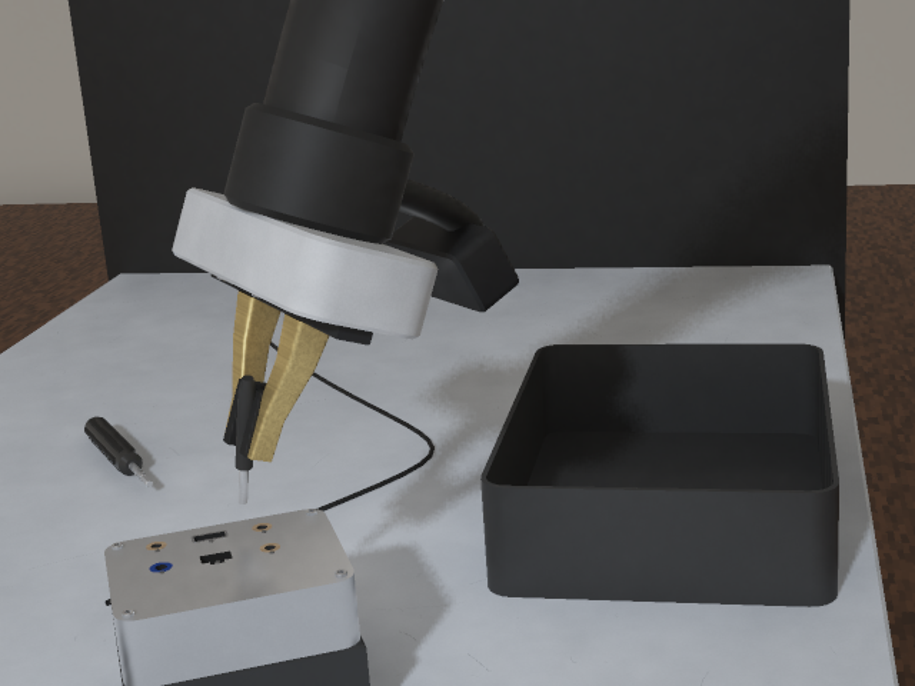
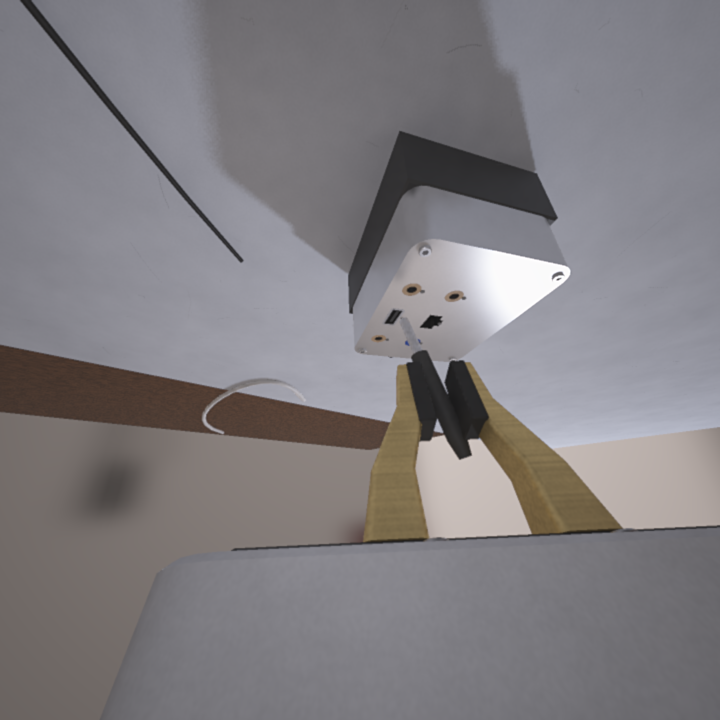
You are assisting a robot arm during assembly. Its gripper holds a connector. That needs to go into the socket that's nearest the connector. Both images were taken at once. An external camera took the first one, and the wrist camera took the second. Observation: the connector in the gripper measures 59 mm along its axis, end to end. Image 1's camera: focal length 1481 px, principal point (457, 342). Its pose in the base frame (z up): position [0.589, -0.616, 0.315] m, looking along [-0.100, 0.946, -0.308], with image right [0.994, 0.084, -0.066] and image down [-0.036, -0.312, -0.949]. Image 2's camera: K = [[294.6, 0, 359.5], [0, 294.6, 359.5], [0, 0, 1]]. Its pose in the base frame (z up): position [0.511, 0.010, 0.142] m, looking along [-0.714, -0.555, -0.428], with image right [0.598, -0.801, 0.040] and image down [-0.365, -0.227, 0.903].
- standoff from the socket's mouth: 11 mm
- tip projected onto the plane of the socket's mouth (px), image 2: (400, 298)
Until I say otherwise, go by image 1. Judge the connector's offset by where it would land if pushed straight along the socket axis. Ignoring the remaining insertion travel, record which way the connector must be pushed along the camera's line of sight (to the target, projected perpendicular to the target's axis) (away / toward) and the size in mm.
Toward, 2 mm
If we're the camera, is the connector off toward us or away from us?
away from us
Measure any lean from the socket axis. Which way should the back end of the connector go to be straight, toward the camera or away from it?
Away from the camera, by 13°.
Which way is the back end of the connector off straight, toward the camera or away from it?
Toward the camera, by 13°.
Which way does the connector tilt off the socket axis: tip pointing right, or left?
left
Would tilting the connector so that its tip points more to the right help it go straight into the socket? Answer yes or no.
yes
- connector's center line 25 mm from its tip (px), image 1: (244, 451)
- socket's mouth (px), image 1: (262, 527)
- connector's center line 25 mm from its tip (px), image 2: (426, 369)
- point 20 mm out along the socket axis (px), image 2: (417, 330)
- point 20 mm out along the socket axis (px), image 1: (256, 482)
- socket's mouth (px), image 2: (411, 289)
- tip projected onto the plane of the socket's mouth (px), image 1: (245, 527)
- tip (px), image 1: (242, 502)
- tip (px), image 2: (403, 319)
